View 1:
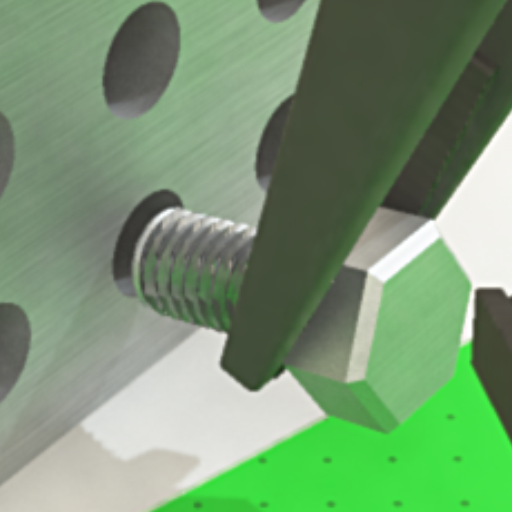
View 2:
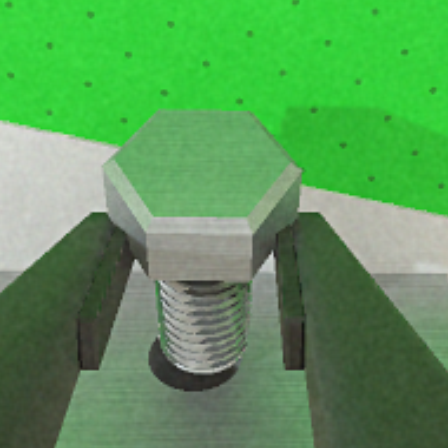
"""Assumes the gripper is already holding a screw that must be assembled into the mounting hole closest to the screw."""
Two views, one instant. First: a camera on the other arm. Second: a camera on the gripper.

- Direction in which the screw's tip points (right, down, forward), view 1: [-0.74, -0.22, 0.63]
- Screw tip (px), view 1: (165, 259)
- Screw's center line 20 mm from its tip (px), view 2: (203, 266)

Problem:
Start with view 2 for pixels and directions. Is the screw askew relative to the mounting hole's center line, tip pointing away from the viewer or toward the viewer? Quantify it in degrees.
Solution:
9.7° away

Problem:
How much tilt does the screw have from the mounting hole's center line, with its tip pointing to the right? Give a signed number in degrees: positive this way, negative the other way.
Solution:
-0.4
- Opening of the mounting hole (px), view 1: (149, 243)
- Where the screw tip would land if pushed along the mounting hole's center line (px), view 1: (141, 249)
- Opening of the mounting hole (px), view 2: (195, 355)
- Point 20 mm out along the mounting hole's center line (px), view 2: (192, 271)
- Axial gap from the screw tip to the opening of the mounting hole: 4.4 mm
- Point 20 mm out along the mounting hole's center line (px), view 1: (259, 292)
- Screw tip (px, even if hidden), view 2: (204, 338)
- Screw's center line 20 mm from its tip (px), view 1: (275, 290)
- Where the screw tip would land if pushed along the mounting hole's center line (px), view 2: (204, 355)

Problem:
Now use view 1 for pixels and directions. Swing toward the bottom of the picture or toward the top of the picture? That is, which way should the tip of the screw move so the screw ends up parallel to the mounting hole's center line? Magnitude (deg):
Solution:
6.4° up

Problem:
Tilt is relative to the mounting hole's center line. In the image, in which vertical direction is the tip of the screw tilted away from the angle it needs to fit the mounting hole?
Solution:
Down
